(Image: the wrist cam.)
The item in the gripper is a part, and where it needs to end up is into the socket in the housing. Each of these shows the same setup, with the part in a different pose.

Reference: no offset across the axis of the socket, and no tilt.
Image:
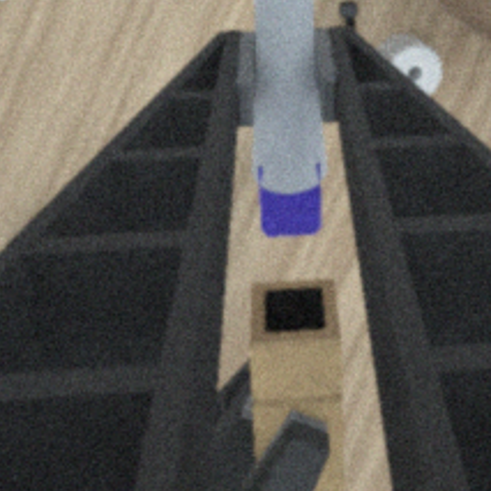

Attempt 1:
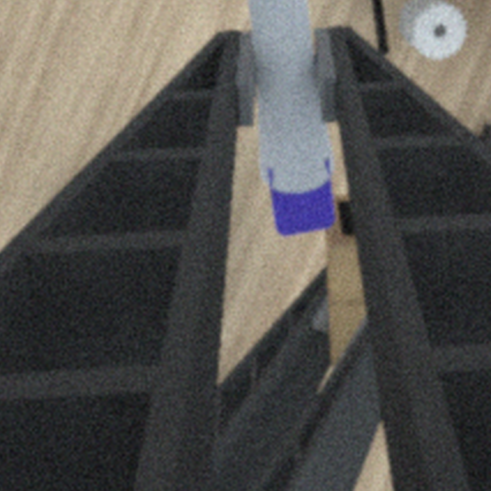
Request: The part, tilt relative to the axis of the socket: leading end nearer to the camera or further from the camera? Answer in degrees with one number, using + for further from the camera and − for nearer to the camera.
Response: 2
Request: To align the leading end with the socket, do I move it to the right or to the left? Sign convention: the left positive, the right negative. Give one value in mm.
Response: -10.3
